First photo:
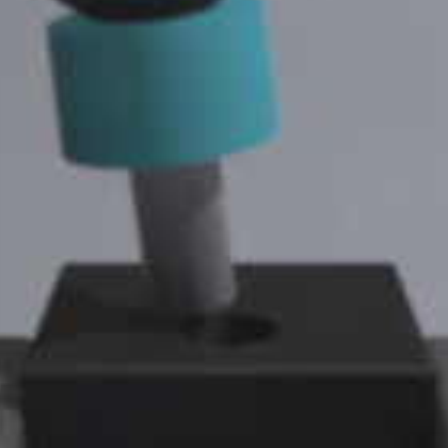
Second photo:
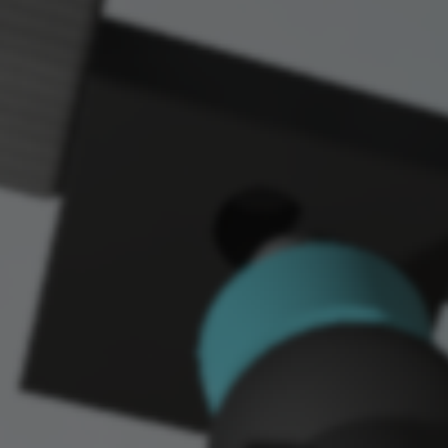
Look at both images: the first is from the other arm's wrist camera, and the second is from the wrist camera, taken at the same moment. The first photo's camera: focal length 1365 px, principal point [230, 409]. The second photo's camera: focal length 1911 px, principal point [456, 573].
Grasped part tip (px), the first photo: [192, 301]
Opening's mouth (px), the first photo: [230, 329]
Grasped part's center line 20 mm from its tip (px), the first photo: [162, 78]
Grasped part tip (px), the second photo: [293, 277]
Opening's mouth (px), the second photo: [261, 232]
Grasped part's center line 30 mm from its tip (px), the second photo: [346, 444]
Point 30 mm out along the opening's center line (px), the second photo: [261, 394]
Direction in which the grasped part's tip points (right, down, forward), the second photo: [-0.20, -0.54, 0.82]
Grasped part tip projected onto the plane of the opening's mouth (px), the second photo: [292, 268]
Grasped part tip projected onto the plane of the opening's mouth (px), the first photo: [192, 319]
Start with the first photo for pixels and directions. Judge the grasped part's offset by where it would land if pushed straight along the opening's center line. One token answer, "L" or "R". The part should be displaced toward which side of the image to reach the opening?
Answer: R
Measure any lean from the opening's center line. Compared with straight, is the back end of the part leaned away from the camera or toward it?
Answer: Toward the camera
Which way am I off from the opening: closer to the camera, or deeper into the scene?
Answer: Deeper into the scene.
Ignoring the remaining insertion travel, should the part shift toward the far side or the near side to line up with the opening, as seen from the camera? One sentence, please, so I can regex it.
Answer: It should shift toward the near side.
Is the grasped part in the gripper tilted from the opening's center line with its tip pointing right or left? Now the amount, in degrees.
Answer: Right, 6.5°
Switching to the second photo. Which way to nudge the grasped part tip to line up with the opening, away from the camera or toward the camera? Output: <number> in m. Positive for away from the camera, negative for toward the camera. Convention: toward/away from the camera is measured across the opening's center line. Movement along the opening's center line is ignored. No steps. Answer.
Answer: -0.003
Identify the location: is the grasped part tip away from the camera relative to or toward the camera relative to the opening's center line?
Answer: Away
